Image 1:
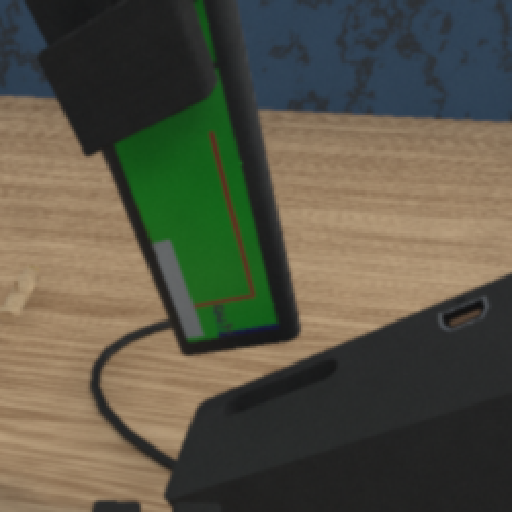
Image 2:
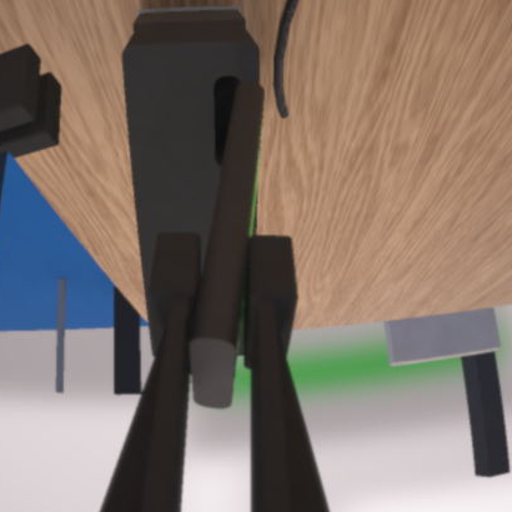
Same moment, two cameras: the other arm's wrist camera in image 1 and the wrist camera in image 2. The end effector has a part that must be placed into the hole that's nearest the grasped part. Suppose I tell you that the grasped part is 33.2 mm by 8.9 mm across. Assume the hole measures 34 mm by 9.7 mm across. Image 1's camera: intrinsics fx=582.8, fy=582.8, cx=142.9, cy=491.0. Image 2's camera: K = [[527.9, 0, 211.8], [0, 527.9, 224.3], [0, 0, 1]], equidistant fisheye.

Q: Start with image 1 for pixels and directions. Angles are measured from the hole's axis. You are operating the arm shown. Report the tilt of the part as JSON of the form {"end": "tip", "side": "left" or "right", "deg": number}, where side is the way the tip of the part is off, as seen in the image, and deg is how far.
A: {"end": "tip", "side": "left", "deg": 11.5}
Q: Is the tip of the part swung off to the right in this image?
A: No.
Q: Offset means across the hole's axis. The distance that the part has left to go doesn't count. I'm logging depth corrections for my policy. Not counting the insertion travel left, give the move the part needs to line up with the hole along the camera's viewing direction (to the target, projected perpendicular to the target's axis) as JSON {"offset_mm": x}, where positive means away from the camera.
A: {"offset_mm": -6}
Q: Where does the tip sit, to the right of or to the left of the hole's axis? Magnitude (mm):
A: Left, 2 mm
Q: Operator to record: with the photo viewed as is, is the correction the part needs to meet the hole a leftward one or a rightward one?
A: Rightward
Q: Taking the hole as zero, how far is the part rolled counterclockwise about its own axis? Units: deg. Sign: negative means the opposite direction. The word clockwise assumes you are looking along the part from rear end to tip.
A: -1.9
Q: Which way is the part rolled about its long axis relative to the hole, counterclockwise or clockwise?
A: Clockwise
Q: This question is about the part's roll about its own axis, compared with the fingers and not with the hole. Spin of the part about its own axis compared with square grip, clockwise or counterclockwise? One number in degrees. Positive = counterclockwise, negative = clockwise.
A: +0.1
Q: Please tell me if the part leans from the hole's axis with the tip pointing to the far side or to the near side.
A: Far side
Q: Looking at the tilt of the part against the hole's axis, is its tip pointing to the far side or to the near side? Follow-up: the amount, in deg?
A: Far side, 16.6°
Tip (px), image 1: (238, 339)
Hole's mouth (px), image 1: (277, 388)
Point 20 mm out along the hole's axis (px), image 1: (241, 329)
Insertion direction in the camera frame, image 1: [0.56, 0.69, 0.45]
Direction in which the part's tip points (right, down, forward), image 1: [0.35, 0.60, 0.72]
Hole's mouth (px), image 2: (228, 123)
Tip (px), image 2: (248, 126)
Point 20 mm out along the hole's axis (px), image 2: (233, 144)
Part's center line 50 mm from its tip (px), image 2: (231, 245)
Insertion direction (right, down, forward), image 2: [-0.05, -0.50, 0.86]
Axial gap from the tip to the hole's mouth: 16 mm
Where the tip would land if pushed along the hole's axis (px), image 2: (243, 111)
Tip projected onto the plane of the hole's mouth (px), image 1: (265, 383)
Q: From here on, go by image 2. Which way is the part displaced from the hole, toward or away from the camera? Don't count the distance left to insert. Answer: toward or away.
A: toward
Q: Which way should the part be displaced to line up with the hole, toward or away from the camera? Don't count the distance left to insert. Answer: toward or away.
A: away
